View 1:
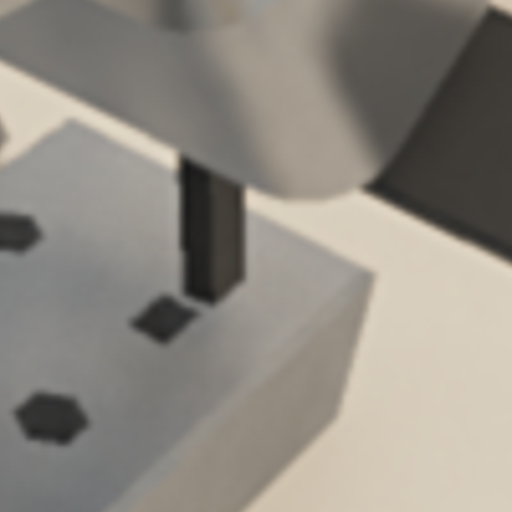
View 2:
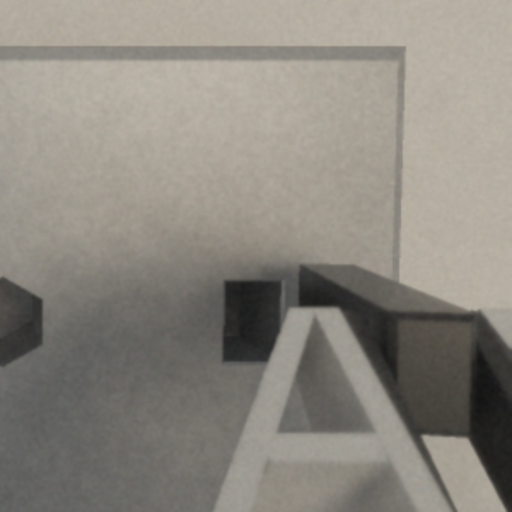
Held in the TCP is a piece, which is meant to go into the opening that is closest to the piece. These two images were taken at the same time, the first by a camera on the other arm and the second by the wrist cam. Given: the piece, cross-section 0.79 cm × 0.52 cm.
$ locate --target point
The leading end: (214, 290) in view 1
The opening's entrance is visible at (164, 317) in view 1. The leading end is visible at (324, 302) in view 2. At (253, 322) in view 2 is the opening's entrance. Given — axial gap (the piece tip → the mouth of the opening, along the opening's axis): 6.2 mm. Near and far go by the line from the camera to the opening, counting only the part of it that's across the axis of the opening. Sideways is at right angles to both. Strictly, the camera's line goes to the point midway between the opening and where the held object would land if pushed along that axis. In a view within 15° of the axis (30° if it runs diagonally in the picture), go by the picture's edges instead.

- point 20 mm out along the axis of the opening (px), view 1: (184, 209)
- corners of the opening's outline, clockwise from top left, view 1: (128, 323), (165, 291), (201, 311), (164, 344)
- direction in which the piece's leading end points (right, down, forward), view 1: [0.15, 0.81, 0.57]
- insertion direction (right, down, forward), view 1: [0.01, 0.71, 0.70]
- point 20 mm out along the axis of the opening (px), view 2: (335, 368)
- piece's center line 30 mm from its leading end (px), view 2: (421, 367)
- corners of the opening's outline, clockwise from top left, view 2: (225, 281), (282, 281), (280, 362), (224, 362)
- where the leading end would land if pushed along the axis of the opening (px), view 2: (300, 292)
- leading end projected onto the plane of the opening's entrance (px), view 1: (208, 322)
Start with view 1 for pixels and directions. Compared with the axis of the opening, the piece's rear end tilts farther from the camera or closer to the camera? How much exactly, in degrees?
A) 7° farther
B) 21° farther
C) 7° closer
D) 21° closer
A
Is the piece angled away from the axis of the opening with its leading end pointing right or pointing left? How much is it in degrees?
right, 10°
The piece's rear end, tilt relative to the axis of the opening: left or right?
left
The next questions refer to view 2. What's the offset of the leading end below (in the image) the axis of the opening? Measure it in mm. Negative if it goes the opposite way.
-5.1
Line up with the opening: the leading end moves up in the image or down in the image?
down
